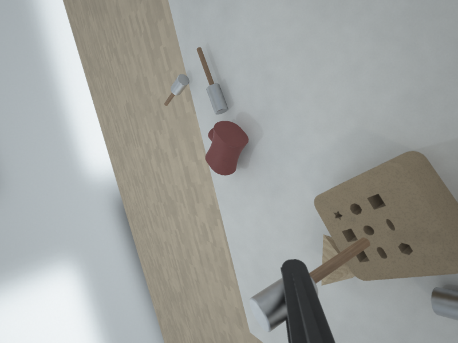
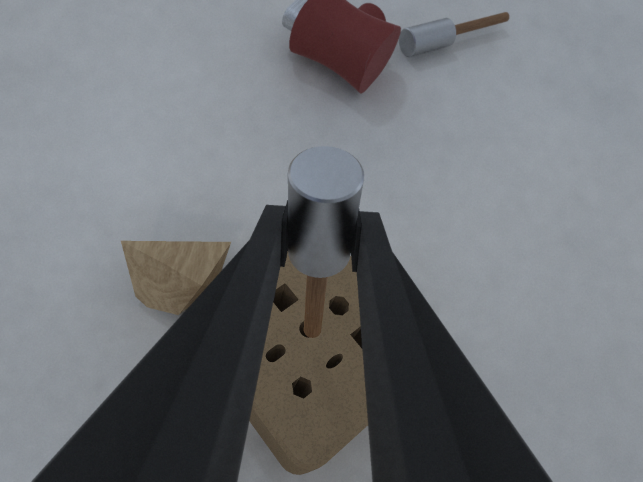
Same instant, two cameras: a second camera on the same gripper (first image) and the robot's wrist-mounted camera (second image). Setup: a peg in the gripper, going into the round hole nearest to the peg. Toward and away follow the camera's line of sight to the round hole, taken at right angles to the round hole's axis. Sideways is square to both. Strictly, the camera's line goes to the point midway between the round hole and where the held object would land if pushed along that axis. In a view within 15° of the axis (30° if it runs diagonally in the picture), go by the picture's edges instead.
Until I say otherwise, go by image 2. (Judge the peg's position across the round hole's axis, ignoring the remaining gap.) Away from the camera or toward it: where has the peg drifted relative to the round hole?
Toward it

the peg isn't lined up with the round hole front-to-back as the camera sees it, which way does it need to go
back, away from the camera

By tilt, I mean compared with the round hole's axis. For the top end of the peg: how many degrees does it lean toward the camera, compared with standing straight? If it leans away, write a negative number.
-4°

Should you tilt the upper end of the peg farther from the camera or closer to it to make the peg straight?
closer

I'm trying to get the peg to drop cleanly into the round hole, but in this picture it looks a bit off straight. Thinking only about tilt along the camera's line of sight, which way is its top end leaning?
Away from the camera

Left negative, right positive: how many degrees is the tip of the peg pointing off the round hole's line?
9°

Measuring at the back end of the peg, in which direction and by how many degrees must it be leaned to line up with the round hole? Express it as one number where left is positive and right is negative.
-9°
